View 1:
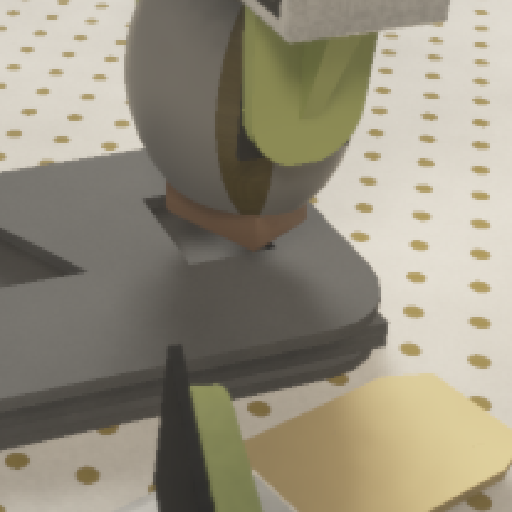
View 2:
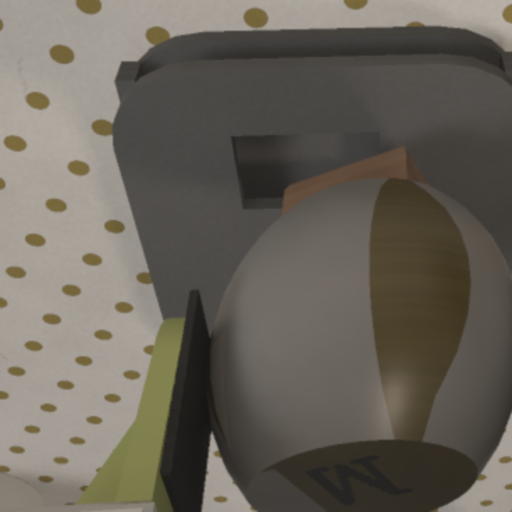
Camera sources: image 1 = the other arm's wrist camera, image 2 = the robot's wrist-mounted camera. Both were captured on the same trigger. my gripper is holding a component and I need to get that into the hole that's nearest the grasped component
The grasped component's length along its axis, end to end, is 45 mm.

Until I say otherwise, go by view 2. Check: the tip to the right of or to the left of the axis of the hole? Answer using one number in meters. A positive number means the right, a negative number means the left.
0.0087

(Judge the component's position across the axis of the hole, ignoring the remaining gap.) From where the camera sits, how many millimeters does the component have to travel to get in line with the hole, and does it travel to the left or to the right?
8.7 mm, to the left

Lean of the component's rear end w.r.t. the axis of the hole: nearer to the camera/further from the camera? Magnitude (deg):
2° further

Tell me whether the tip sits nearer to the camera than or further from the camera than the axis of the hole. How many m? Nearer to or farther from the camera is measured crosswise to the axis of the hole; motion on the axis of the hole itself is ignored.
0.0017 m nearer

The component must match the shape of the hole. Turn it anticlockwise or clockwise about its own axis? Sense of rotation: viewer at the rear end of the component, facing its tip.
Clockwise

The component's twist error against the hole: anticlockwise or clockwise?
The twist error is anticlockwise.

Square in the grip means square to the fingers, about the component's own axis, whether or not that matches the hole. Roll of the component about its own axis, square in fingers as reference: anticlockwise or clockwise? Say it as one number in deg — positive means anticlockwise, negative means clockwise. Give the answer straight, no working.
25

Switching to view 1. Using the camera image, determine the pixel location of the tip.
(235, 216)

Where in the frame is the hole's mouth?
(206, 222)

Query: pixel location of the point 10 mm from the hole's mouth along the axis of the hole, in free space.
(209, 174)

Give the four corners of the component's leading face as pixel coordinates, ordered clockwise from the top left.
(169, 211), (217, 185), (302, 222), (254, 251)

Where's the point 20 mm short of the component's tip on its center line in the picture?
(236, 113)

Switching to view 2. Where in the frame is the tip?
(364, 192)

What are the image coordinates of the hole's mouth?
(309, 172)

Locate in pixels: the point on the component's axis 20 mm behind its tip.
(362, 301)

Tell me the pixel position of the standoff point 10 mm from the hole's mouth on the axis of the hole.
(306, 218)

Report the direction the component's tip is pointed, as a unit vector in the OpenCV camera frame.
[-0.02, -0.65, 0.76]

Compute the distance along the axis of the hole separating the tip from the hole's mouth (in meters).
0.0062

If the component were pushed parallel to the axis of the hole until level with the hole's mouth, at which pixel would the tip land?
(363, 164)

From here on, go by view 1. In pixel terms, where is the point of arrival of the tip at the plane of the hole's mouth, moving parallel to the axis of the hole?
(233, 246)
